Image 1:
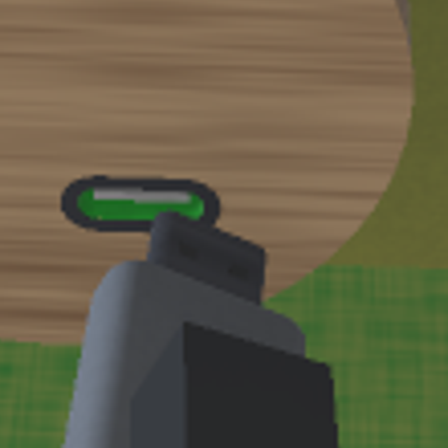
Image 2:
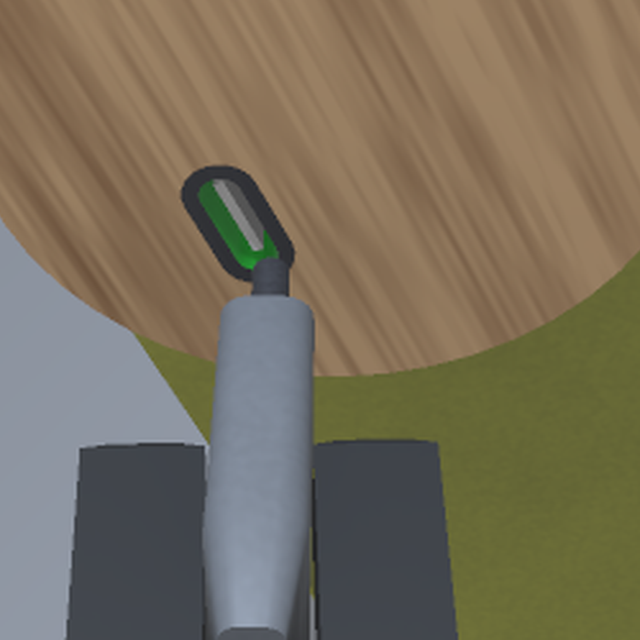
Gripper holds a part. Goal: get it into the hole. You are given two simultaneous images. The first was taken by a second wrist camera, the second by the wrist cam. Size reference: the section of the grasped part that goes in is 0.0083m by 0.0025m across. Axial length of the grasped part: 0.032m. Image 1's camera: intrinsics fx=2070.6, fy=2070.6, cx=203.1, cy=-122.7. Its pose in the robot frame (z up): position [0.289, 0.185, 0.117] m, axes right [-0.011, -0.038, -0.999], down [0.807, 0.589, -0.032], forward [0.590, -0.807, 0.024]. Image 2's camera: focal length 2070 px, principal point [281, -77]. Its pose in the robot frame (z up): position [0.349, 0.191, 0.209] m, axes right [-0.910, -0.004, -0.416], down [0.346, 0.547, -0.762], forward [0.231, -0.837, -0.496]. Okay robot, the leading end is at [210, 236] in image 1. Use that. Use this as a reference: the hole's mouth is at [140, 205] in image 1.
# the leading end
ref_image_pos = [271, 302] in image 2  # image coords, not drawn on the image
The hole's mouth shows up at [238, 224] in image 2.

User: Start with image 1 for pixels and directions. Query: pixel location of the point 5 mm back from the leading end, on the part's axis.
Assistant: [202, 291]

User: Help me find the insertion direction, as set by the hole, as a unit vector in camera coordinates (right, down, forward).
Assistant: [0.04, -0.59, 0.81]

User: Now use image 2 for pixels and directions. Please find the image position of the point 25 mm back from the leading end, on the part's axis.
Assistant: [257, 586]

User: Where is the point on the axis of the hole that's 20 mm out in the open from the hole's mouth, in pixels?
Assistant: [231, 446]

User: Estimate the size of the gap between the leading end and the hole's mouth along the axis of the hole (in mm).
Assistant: 3.0 mm

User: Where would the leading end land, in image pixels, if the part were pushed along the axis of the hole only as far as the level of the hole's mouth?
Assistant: [271, 272]

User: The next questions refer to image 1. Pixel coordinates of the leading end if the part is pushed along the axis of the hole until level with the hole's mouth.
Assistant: [211, 205]

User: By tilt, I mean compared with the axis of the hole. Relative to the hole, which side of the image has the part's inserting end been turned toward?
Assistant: Right

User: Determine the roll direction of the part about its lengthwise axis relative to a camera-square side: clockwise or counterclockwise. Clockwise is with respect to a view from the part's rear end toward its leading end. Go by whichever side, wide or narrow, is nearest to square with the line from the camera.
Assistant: Clockwise

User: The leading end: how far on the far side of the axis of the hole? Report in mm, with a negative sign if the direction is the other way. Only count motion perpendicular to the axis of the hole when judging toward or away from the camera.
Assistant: -0.5

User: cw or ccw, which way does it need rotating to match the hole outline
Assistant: ccw

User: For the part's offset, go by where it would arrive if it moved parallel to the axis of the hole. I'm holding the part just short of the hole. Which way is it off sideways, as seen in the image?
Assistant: Right.

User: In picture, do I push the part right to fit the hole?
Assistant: No
